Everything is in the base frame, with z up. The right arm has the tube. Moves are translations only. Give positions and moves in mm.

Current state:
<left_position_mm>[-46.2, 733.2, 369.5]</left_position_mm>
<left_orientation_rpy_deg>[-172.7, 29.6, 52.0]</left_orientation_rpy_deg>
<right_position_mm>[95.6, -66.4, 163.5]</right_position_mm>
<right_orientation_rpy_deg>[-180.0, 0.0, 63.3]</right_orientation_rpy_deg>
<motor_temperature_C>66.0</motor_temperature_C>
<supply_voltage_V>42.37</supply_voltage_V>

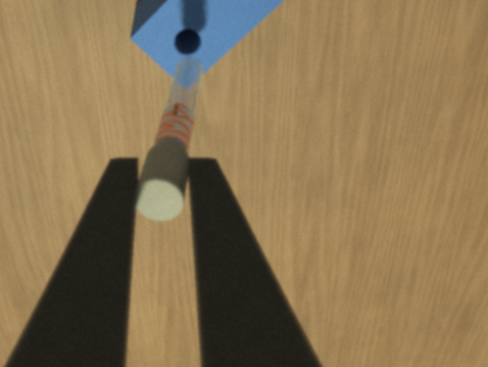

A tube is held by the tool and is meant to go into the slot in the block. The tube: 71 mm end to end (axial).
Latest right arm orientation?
[-180.0, 0.0, 63.3]
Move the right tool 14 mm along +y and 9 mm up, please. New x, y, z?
[95.6, -52.4, 172.5]
